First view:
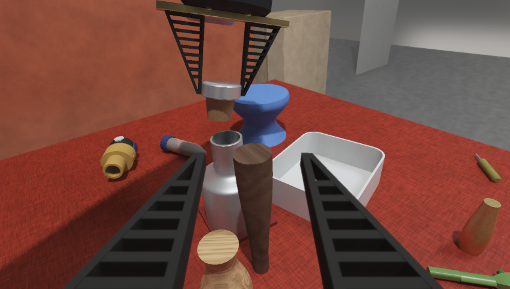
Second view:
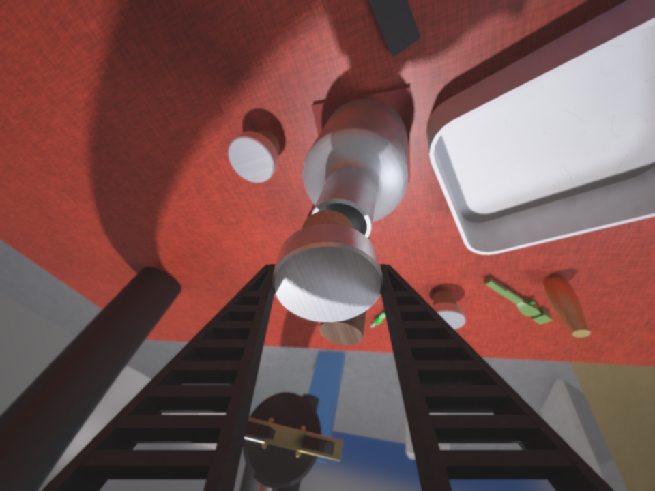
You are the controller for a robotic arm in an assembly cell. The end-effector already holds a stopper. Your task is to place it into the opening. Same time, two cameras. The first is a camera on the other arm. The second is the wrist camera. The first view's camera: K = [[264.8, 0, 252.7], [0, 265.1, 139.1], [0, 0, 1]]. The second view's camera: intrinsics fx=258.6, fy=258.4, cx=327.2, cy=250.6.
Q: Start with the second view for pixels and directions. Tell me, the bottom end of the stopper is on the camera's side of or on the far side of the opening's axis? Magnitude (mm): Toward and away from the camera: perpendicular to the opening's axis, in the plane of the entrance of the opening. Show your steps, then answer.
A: The second view: leading end at [327, 233], opening at [340, 225]
The first view: leading end at [219, 118], opening at [226, 137]
Let g be the gap along the axis, d the offset away from the second view's camera, and s the offset to the right in the second view
s ≈ -4.9 mm
In the second view it looks 5.1 mm out along the axis: 0.64 g + 0.77 d + 0.02 s = 5.1
In the first view it looks 20.5 mm out along the axis: 0.88 g - 0.48 d - 0.03 s = 20.5
Solving: g = 18.4 mm, d = -8.6 mm
Final answer: camera's side, 8.6 mm
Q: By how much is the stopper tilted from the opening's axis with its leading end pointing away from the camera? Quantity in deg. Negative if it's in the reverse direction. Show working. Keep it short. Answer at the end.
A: Leading end at [327, 233]
30 mm back along its center line: [327, 278]
If it were straight, that would be at [310, 283]
The difference has a component of 7.9 px towards the camera
At about 1.63 px/mm, that's 7.9 / 1.63 = 4.8 mm
Its tail end leans asin(4.8 / 30) = 9° that way, so its leading end points away from the camera
Final answer: 9
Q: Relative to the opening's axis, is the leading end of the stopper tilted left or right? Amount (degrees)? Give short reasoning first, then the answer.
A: Leading end at [327, 233]
30 mm back along its center line: [327, 278]
If it were straight, that would be at [310, 283]
The difference has a component of 14.5 px right
At about 2.67 px/mm, that's 14.5 / 2.67 = 5.4 mm
Its tail end leans asin(5.4 / 30) = 10° that way, so its leading end points left
Final answer: left, 10°
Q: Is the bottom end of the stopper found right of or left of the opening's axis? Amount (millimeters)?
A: left, 4.9 mm
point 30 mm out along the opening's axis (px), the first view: [222, 110]
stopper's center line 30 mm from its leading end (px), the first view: [221, 88]
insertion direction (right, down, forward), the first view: [0.06, 0.87, 0.49]
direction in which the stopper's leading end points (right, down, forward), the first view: [-0.10, 0.94, 0.33]
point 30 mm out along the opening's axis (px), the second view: [328, 266]
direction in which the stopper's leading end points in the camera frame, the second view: [0.00, -0.61, 0.79]
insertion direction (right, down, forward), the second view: [0.21, -0.68, 0.70]
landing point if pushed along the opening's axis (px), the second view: [335, 210]
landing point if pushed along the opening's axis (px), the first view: [221, 134]
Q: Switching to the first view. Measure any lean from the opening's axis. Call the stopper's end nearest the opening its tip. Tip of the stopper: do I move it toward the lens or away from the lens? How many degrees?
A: Away from the lens, 9°
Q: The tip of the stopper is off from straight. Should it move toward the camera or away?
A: away
